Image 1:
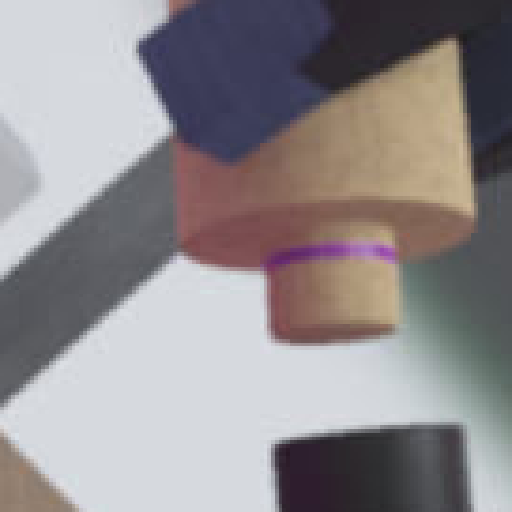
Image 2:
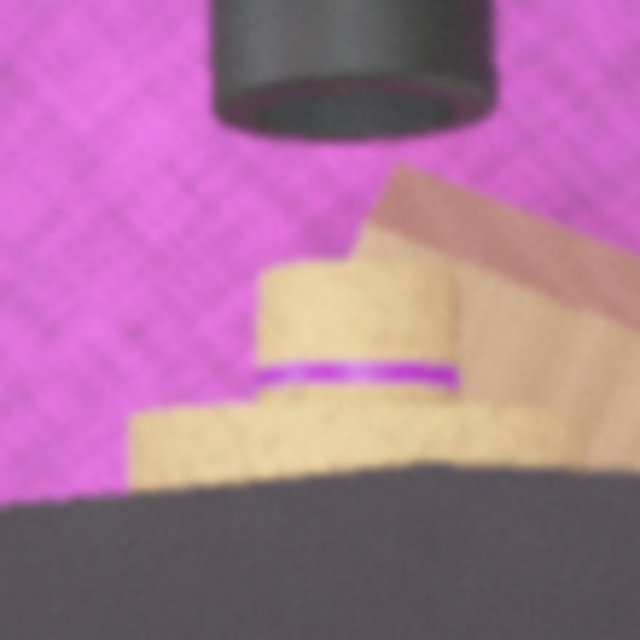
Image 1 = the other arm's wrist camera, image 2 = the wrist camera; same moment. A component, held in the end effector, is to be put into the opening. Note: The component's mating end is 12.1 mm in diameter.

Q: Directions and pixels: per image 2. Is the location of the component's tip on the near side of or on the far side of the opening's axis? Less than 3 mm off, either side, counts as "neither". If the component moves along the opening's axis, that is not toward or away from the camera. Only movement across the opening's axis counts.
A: neither
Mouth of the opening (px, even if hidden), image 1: x=367, y=434
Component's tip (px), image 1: x=335, y=334
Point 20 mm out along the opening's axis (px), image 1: x=347, y=216
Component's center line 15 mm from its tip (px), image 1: x=322, y=176
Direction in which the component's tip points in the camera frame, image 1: [0.09, 0.98, -0.16]
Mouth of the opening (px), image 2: x=354, y=115
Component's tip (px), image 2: x=358, y=275
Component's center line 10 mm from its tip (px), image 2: x=358, y=440
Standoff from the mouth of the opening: 9.4 mm
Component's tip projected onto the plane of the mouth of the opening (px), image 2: x=354, y=123
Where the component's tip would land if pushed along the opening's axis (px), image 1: x=344, y=437
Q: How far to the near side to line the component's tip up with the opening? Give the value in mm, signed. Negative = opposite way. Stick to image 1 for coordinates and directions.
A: 0.8
